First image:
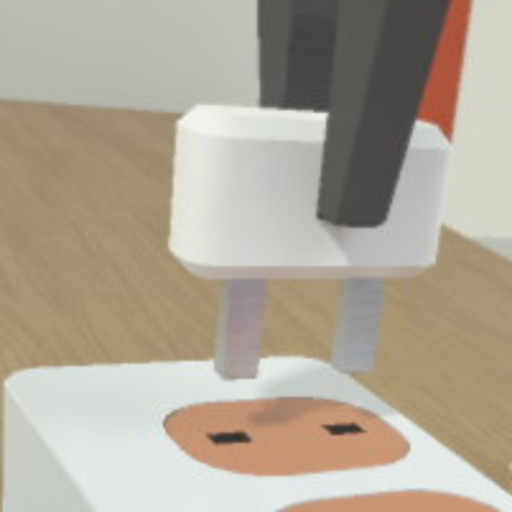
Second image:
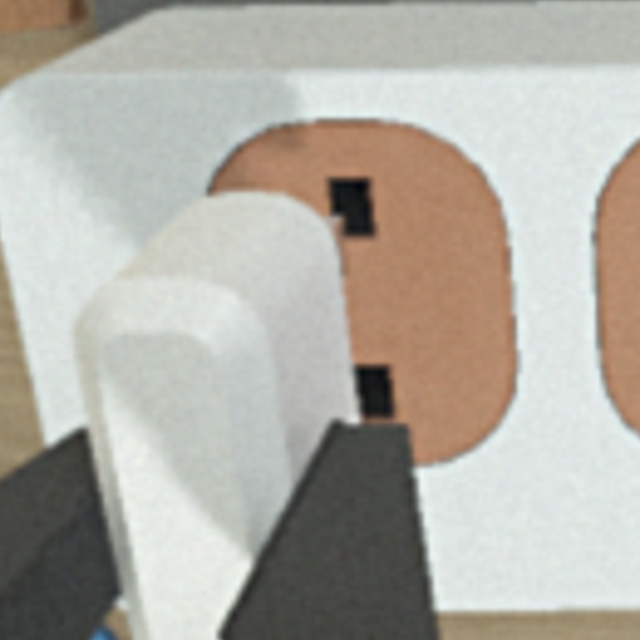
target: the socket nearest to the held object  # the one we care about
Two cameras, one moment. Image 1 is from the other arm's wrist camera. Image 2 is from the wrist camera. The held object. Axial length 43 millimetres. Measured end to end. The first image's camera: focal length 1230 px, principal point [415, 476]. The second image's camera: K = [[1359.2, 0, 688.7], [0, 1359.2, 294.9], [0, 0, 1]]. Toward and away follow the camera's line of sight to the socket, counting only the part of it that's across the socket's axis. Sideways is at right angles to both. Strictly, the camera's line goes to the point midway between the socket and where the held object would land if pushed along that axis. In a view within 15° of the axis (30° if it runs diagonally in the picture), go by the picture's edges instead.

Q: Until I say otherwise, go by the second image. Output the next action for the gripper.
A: It's lined up and straight, so slide it straight in.
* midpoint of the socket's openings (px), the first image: [288, 433]
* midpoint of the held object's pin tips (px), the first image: [295, 373]
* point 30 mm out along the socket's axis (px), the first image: [306, 264]
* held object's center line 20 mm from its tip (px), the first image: [307, 258]
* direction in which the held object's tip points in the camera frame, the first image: [-0.14, 0.91, 0.39]
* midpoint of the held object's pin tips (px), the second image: [338, 344]
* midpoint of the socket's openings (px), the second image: [362, 303]
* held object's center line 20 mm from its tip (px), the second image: [283, 436]
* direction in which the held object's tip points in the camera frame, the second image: [0.01, -0.38, 0.93]
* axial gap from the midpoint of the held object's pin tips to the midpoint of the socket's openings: 11.1 mm
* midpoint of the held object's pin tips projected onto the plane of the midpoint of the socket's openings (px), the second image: [362, 303]
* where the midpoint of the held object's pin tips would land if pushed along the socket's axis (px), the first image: [288, 433]
